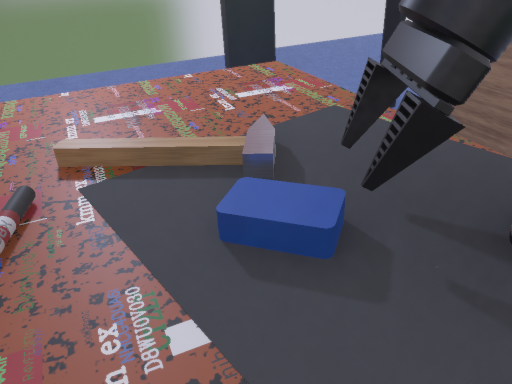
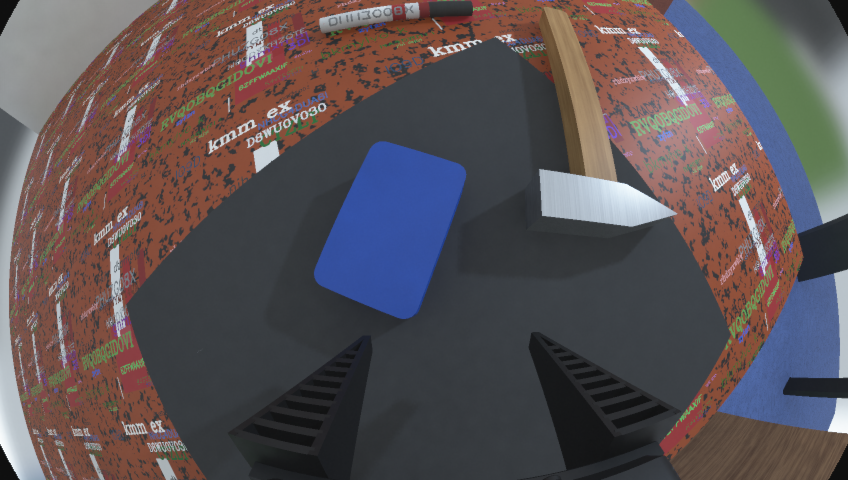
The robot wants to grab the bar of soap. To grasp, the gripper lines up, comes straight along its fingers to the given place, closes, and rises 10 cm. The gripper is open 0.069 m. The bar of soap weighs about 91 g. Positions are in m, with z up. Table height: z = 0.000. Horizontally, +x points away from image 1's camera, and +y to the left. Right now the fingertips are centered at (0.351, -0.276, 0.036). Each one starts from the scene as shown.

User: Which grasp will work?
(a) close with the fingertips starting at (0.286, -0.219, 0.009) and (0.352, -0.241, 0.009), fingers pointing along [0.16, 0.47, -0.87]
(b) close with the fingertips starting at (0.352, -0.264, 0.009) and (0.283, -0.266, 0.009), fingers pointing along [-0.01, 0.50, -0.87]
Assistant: (a)

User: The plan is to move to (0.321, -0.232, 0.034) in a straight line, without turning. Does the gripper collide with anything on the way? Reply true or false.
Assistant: false

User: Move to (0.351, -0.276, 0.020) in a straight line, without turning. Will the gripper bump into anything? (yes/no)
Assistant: no

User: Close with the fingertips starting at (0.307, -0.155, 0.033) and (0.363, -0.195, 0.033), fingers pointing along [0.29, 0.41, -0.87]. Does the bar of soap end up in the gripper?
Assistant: No.

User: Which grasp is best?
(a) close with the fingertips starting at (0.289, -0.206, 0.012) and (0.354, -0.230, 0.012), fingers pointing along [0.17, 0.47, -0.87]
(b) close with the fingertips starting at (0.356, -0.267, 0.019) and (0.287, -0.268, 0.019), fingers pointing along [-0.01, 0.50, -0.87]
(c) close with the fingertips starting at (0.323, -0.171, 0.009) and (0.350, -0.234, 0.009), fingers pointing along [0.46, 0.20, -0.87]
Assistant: (a)

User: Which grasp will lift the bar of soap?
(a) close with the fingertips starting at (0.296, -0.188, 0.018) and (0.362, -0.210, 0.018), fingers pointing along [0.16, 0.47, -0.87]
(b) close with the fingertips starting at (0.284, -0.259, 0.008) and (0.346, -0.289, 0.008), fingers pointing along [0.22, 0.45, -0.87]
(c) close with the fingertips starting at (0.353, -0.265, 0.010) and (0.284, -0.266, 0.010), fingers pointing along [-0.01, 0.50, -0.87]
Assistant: (a)

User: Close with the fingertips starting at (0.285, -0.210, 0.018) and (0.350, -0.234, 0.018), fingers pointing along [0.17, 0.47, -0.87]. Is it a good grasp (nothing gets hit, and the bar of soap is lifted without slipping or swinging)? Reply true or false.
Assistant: true

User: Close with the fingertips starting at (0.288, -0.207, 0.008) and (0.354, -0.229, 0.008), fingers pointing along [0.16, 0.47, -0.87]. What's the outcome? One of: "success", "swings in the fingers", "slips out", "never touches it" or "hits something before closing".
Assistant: success

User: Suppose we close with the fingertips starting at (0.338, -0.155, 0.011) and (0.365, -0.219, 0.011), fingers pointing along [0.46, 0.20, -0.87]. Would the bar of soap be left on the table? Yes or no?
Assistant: Yes

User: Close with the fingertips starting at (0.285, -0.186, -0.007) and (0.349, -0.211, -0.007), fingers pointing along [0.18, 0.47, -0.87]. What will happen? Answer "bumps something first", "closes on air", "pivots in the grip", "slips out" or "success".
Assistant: bumps something first

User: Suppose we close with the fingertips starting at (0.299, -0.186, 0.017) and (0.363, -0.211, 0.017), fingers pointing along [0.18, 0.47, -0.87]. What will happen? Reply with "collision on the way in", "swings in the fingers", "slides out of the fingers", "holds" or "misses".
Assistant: holds
